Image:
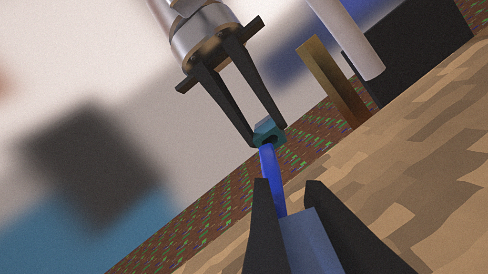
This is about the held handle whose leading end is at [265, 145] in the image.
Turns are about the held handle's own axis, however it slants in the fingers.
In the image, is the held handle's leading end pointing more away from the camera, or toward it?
away
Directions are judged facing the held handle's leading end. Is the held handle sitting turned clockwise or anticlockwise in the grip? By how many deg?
25° clockwise
